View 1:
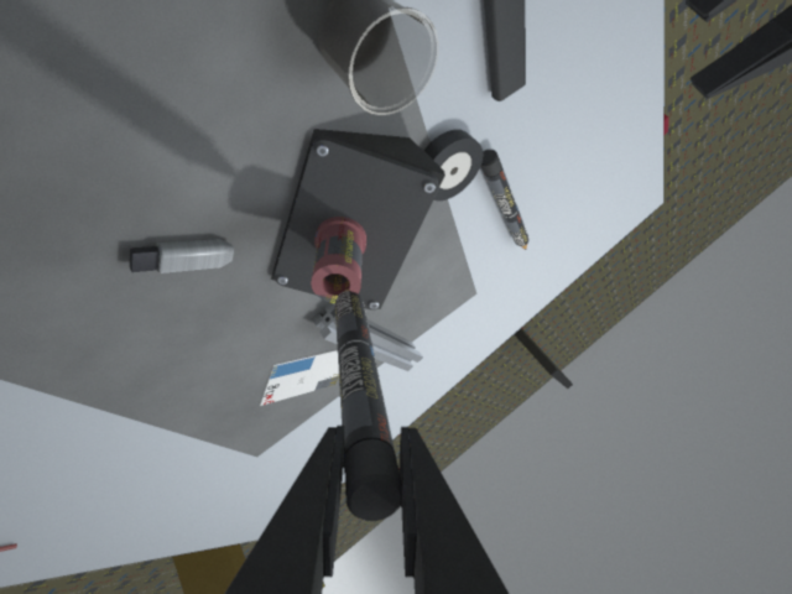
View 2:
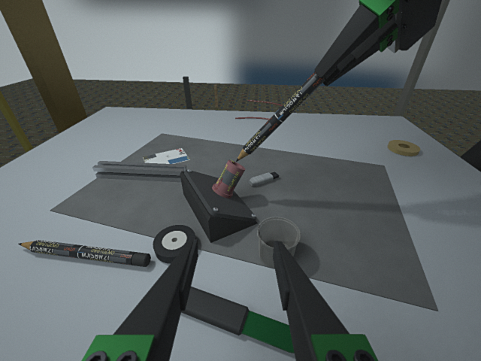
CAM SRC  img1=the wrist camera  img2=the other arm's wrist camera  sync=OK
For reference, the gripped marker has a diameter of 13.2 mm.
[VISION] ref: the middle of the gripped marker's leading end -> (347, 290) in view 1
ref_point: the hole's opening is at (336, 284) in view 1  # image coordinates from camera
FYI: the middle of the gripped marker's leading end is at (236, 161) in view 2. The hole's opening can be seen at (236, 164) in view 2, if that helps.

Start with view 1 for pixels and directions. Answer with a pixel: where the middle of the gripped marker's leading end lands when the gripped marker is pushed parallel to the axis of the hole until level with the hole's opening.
(347, 284)

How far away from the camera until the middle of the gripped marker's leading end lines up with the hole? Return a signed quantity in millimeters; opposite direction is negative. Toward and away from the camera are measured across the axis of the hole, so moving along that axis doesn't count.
1.0

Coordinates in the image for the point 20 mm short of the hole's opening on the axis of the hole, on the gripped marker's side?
(333, 311)

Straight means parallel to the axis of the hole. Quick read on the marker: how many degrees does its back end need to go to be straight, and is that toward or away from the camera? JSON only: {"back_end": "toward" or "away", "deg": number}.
{"back_end": "away", "deg": 21}

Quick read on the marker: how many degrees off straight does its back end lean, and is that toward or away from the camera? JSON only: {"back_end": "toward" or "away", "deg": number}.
{"back_end": "toward", "deg": 21}

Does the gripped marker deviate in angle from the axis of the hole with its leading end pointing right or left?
Left

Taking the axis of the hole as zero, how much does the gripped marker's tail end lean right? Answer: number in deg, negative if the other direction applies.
3

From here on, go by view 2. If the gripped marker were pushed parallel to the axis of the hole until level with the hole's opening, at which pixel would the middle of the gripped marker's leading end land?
(234, 164)

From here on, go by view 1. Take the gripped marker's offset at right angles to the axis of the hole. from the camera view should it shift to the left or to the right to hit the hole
to the left

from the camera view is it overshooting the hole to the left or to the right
to the right

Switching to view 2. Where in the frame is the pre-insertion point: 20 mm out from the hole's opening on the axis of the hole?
(244, 151)

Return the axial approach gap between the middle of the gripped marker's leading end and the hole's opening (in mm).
4.7 mm

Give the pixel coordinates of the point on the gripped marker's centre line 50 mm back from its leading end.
(263, 133)

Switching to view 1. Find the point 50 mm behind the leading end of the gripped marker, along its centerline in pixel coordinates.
(352, 329)

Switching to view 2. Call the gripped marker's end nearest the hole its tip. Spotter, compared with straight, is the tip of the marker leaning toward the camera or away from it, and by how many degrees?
Away from the camera, 16°

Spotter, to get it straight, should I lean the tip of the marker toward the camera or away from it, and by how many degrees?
Toward the camera, 16°

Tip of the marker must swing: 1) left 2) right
2
